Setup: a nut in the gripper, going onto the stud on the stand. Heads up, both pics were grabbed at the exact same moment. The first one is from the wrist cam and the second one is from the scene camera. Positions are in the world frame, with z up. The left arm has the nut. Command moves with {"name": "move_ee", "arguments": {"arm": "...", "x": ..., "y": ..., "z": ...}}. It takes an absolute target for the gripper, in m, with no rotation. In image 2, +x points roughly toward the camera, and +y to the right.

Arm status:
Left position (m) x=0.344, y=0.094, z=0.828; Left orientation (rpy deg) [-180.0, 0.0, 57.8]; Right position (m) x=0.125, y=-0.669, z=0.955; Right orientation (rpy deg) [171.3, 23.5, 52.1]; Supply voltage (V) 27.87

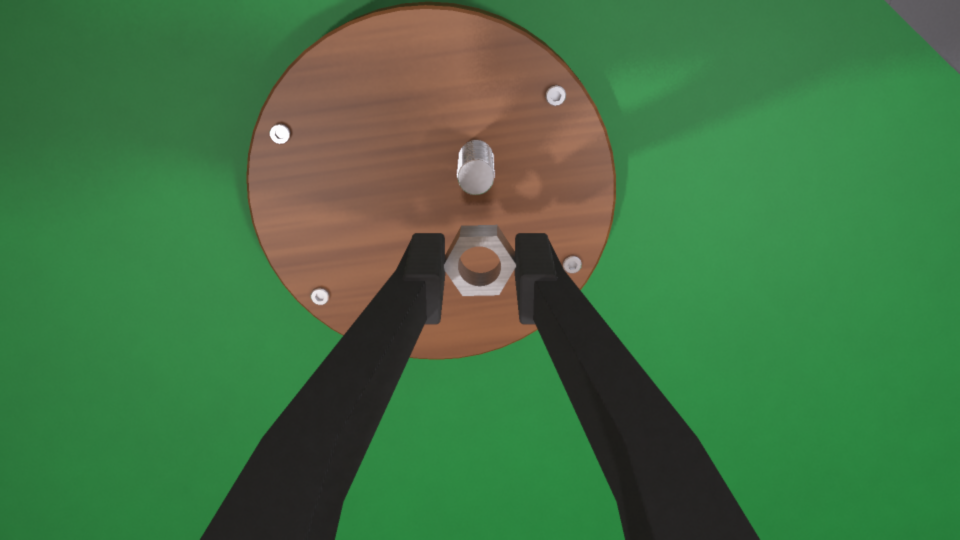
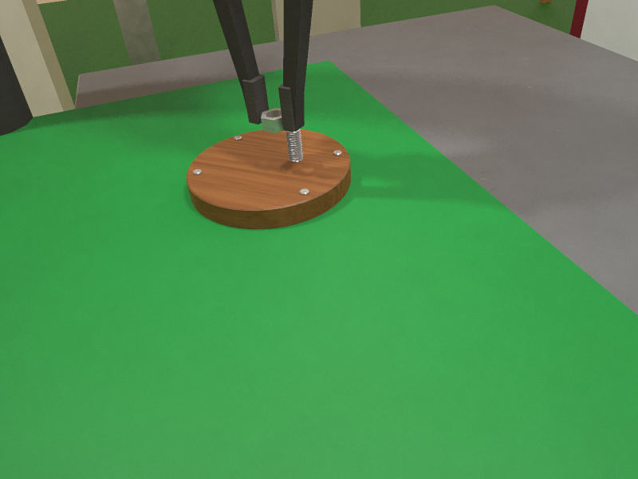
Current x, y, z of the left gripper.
x=0.344, y=0.094, z=0.828
